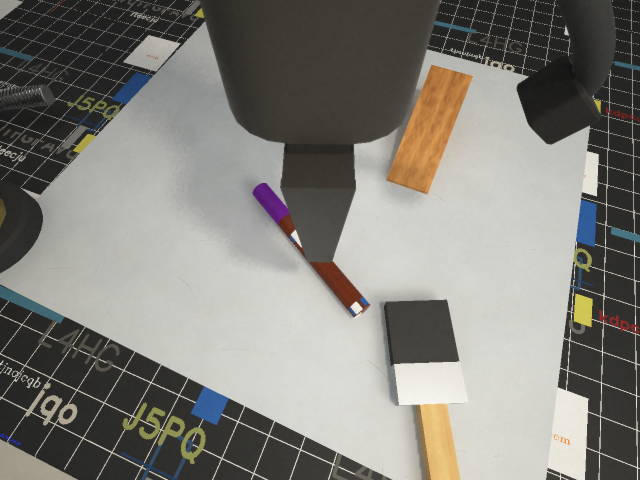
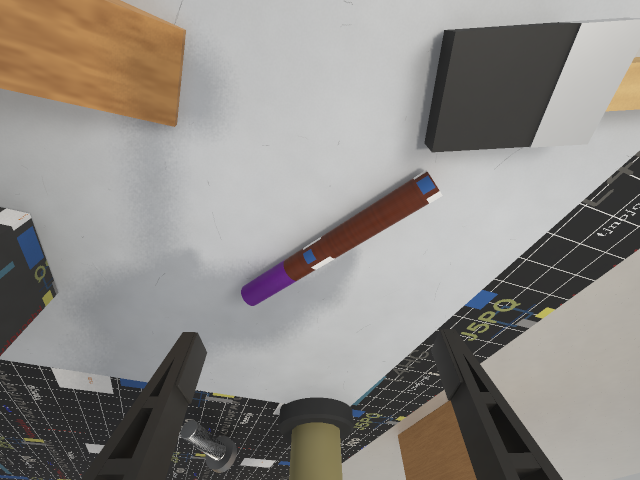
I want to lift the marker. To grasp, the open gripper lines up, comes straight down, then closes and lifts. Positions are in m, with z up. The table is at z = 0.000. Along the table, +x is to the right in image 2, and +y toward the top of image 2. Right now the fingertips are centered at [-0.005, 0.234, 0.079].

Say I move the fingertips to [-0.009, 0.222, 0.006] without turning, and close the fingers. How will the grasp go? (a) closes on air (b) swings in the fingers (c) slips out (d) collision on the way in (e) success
e

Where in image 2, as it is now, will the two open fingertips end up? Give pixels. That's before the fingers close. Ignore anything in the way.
[238, 247] and [385, 245]

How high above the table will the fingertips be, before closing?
0.006 m
